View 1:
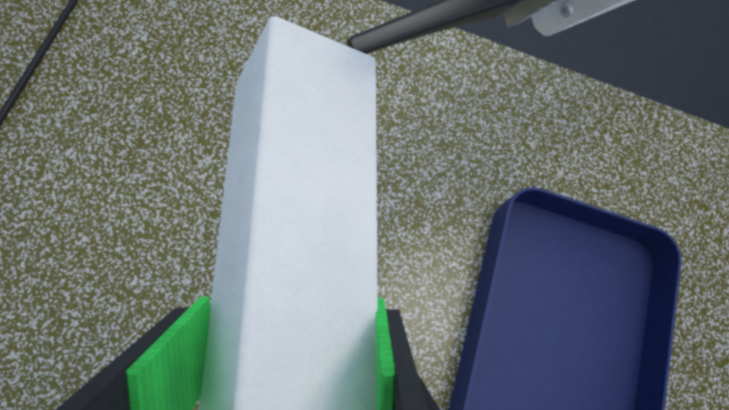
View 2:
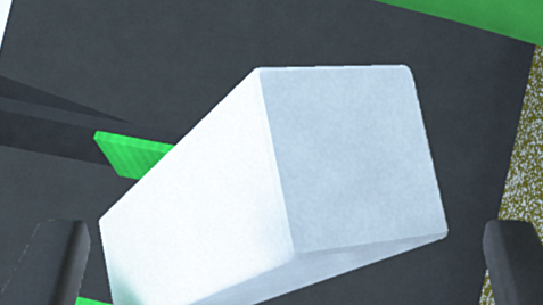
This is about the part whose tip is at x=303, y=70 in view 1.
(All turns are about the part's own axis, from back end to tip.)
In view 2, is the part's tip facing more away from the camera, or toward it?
toward

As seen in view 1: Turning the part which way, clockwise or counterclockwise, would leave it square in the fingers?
counterclockwise

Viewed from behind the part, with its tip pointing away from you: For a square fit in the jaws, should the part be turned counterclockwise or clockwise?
counterclockwise

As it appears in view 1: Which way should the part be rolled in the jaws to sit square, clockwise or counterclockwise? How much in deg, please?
29° counterclockwise
